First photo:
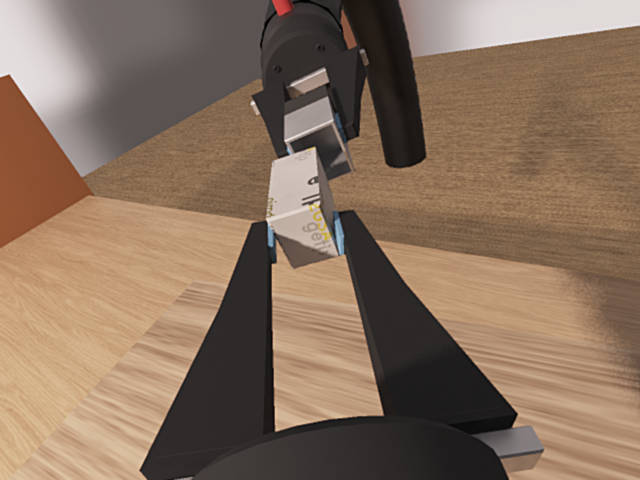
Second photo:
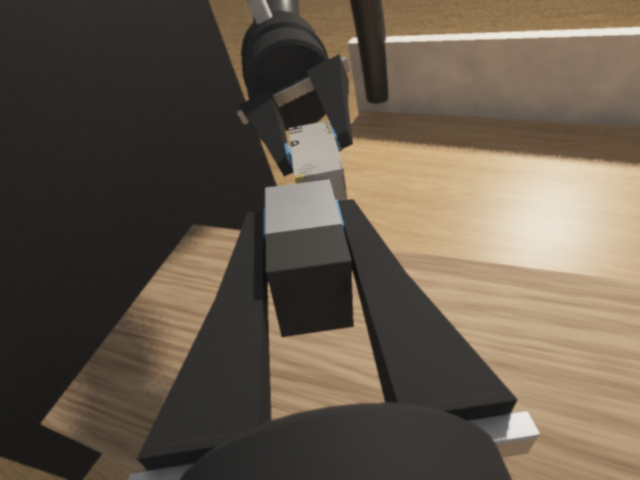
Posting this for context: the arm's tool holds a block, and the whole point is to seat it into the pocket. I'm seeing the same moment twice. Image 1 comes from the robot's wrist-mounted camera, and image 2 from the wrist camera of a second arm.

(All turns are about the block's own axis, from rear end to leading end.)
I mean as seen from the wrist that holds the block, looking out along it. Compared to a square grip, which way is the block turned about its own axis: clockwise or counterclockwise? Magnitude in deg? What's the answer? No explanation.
counterclockwise, 14°

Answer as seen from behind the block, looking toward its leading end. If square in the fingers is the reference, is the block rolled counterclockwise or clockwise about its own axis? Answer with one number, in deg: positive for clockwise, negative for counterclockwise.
-14

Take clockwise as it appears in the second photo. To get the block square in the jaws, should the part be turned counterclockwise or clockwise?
counterclockwise

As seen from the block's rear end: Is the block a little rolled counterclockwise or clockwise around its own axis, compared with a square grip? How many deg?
counterclockwise, 14°
